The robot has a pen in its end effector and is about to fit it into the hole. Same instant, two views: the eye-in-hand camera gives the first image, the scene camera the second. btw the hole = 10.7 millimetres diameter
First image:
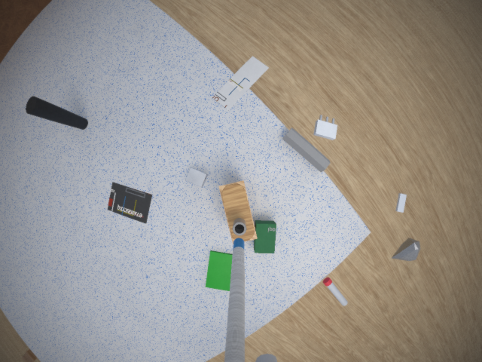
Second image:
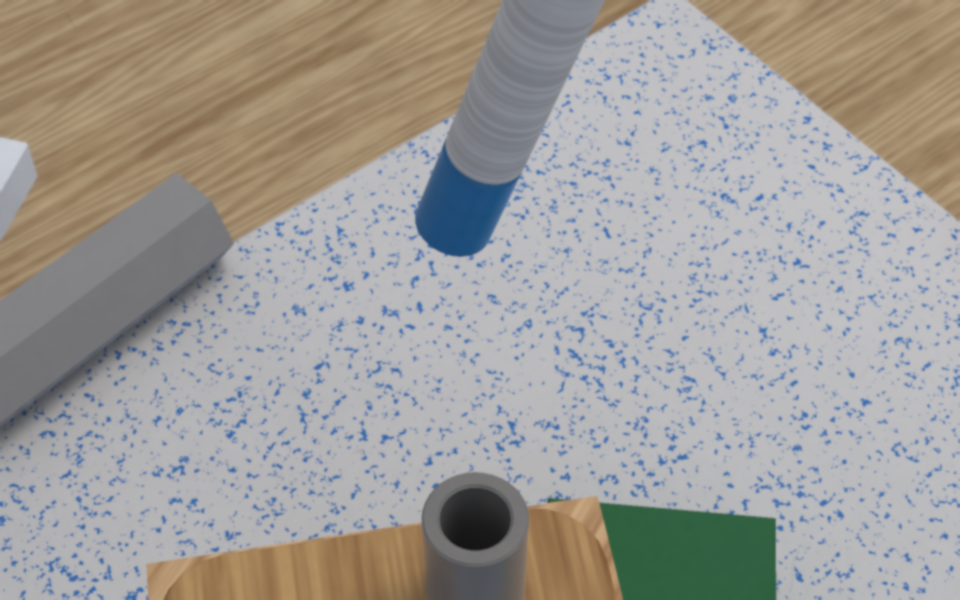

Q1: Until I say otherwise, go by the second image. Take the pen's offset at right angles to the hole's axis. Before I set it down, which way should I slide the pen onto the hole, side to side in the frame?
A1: Right
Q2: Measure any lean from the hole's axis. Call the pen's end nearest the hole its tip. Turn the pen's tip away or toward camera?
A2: toward
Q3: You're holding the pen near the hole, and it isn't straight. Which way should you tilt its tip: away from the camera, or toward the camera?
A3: toward
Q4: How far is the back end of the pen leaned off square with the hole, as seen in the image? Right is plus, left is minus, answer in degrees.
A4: 16°
